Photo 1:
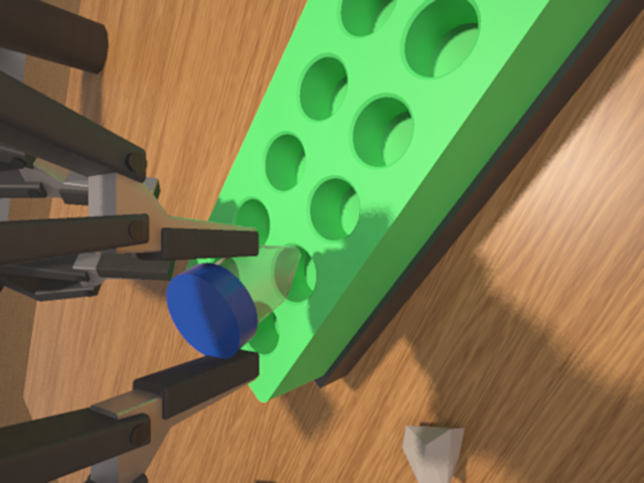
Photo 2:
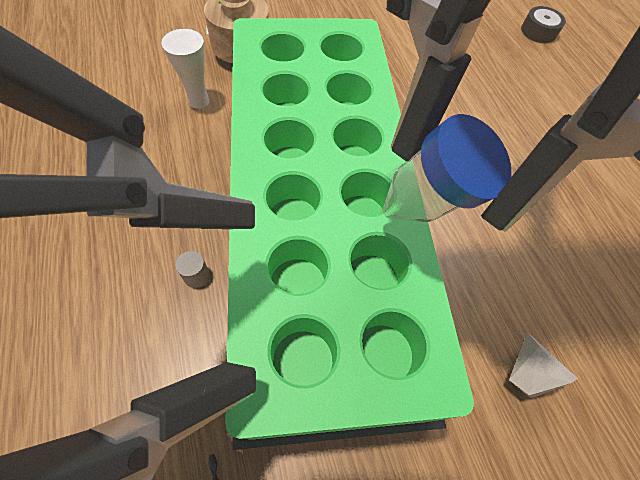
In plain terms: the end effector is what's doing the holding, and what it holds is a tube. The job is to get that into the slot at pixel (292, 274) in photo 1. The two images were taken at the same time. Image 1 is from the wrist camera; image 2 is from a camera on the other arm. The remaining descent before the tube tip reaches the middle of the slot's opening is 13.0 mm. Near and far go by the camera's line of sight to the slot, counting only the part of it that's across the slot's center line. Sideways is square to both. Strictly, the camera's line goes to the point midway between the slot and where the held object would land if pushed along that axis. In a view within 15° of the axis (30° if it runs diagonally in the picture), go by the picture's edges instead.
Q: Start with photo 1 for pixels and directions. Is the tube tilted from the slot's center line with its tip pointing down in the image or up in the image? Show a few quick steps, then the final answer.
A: Tip at [294, 253]
50 mm back along its center line: [203, 316]
If it were straight, that would be at [181, 260]
The difference has a component of 58.3 px down in the image
At about 3.32 px/mm, that's 58.3 / 3.32 = 17.6 mm
Its tail end leans asin(17.6 / 50) = 21° that way, so its tip points up in the image
So: Up
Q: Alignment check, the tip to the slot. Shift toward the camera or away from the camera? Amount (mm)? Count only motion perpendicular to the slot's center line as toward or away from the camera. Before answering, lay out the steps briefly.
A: Photo 1: tip at [294, 253], slot at [292, 274]
Photo 2: tip at [388, 211], slot at [380, 259]
Let g be the gap along the axis, d the offset away from photo 1's camera, and s the offset downward in photo 1
s ≈ -8.9 mm
In photo 1 it looks -1.8 mm out along the axis: 0.69 g + 0.72 d + 0.03 s = -1.8
In photo 2 it looks 20.2 mm out along the axis: 0.47 g - 0.86 d - 0.19 s = 20.2
Solving: g = 12.9 mm, d = -14.5 mm
So: Away, 14.5 mm
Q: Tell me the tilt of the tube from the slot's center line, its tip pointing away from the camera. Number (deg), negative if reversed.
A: +5
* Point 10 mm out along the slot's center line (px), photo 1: [276, 276]
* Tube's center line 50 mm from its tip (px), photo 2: [473, 156]
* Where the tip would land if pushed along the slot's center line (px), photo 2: [382, 226]
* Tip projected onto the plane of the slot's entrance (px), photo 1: [314, 251]
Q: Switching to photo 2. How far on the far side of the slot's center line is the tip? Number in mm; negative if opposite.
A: +16.2
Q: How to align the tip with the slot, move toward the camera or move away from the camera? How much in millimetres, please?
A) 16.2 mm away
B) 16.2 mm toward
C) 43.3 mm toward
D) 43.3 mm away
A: B
